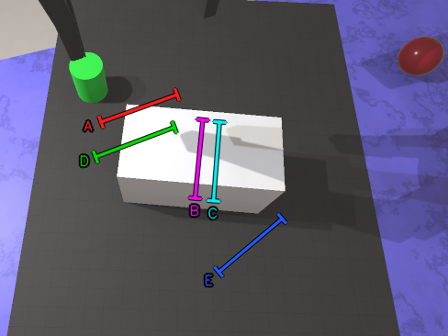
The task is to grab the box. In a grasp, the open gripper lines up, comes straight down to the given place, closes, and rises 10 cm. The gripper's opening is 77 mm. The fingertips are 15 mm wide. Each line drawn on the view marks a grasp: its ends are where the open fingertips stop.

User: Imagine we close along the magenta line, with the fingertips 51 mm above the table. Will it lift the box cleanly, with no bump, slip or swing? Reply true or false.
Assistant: true
